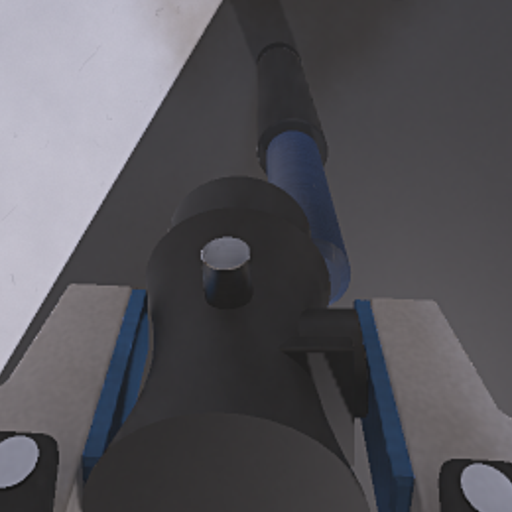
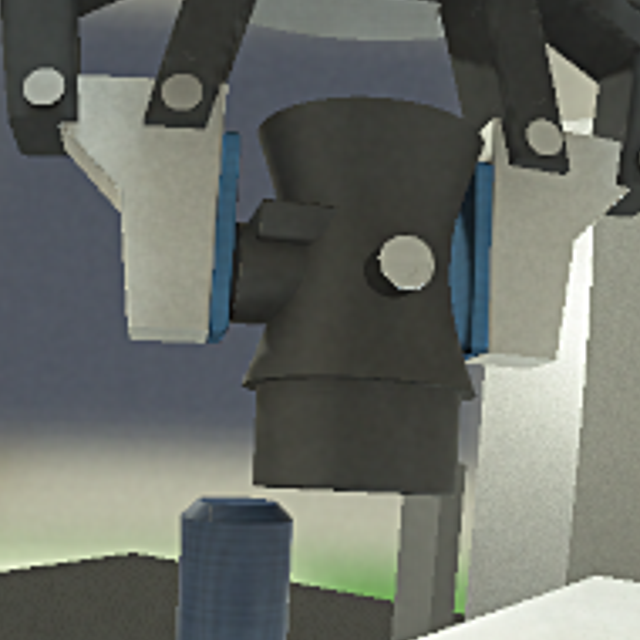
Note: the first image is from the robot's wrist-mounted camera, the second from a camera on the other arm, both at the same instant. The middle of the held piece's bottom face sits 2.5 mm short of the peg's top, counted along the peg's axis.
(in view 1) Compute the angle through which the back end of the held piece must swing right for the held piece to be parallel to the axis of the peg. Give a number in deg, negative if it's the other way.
1
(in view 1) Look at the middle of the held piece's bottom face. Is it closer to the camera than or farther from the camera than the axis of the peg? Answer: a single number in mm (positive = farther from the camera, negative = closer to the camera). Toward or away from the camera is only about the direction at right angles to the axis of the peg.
-9.9
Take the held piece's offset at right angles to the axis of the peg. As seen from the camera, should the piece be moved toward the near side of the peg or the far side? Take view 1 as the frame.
far
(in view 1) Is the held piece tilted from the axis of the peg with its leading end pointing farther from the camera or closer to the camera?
closer
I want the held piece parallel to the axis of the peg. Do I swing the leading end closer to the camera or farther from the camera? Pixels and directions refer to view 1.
farther
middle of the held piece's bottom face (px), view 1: (239, 238)
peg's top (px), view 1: (312, 281)
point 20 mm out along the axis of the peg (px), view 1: (326, 373)
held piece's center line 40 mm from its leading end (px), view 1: (225, 501)
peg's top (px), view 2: (238, 500)
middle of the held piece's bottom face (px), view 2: (354, 491)
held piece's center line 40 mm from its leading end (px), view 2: (370, 156)
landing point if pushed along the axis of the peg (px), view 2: (352, 513)
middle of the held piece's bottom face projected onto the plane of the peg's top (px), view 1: (240, 230)
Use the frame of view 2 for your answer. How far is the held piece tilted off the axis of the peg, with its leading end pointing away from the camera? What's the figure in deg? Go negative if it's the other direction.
-5
